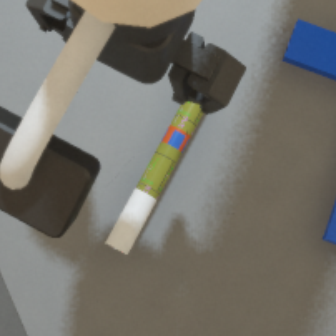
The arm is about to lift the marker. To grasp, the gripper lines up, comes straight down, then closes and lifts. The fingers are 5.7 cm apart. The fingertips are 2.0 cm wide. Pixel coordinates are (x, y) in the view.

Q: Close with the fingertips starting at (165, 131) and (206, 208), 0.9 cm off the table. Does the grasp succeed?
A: No
